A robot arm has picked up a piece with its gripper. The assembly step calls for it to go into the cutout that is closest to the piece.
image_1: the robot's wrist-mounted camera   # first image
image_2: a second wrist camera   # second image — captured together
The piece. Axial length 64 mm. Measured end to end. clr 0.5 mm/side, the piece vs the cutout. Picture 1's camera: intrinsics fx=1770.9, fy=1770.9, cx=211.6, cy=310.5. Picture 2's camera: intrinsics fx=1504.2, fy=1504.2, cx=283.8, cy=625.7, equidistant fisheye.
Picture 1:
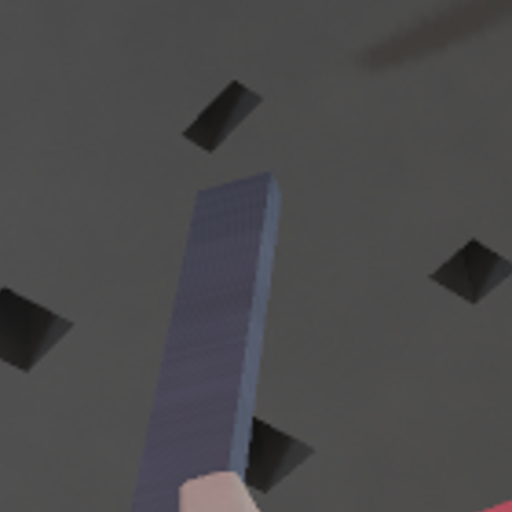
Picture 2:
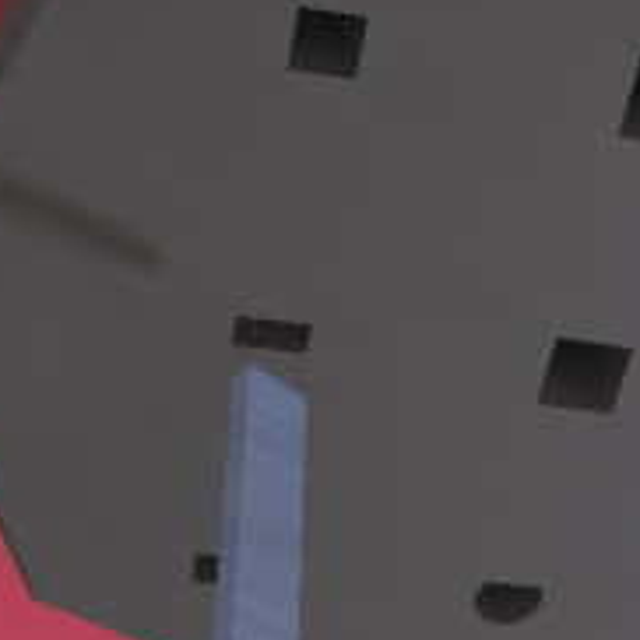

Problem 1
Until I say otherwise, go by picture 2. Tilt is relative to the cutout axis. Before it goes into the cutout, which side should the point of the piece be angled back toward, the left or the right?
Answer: It should be angled back toward the left.

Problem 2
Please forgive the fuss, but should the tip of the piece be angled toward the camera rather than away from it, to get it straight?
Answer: No

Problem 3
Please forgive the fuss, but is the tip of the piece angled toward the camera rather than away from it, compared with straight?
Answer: Yes

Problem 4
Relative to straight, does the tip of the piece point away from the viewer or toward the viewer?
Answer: toward

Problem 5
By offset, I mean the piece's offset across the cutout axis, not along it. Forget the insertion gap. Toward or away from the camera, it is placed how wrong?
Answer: Too much toward the camera

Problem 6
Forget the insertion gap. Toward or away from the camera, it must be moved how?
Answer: Away from the camera

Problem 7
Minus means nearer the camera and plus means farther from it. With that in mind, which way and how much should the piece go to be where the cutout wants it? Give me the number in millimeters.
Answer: +1 mm

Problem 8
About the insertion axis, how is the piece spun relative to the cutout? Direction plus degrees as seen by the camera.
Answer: CW 30.5°

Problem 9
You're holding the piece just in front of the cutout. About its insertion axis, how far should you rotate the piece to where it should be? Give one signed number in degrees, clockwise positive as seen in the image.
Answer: -30.5°
